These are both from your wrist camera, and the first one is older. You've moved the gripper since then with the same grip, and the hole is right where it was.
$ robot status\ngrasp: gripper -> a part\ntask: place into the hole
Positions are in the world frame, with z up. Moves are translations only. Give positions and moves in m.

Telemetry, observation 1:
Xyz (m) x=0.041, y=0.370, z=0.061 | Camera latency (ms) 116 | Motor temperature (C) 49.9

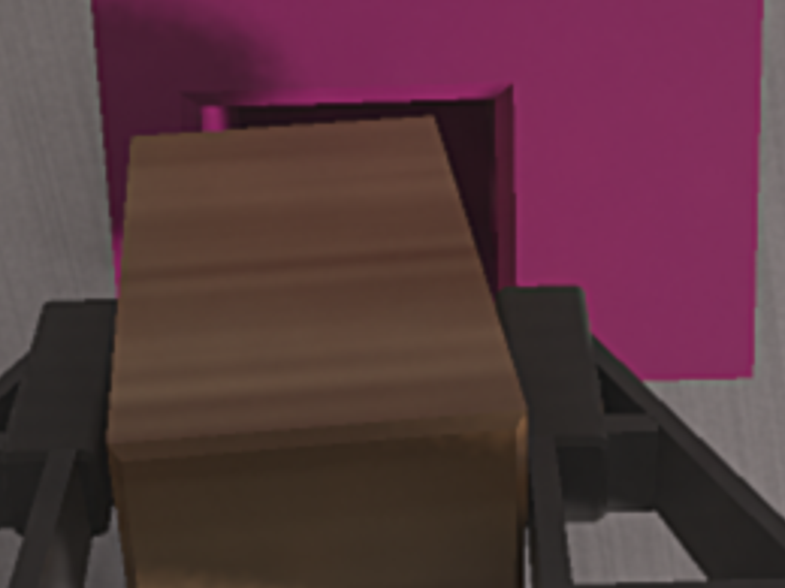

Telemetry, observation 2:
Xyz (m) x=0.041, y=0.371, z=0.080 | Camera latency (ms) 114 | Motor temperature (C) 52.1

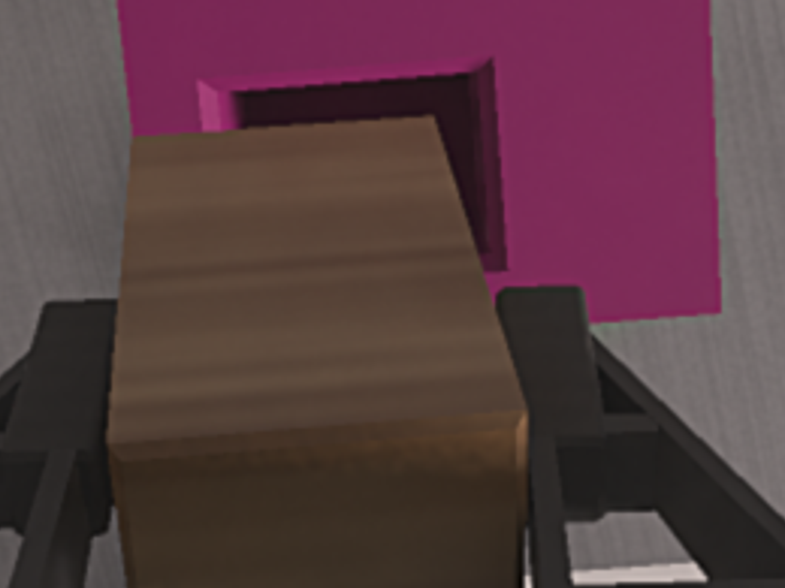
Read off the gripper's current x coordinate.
0.041

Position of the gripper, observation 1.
x=0.041, y=0.370, z=0.061

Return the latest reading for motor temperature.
52.1 C
